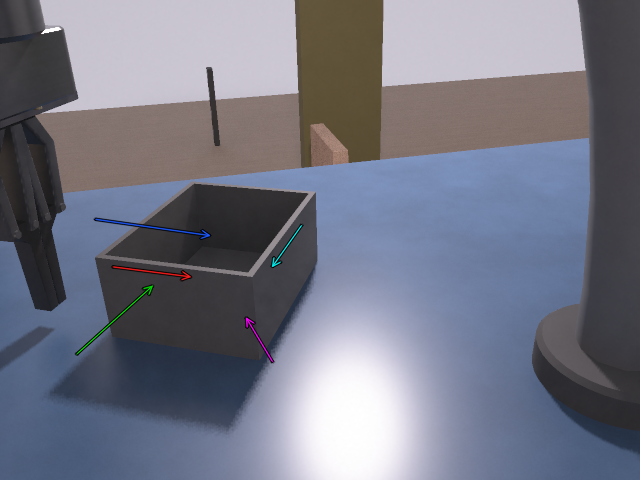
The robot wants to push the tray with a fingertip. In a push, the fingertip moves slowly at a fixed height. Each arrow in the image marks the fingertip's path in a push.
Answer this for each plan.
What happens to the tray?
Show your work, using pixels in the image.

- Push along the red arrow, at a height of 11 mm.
Center of mass: (222, 267)
Path: (112, 266) to (190, 276)
The line of the push goes through the center of mass.
That leaves almost no lever to turn it.
Answer: It slides along with almost no turn.
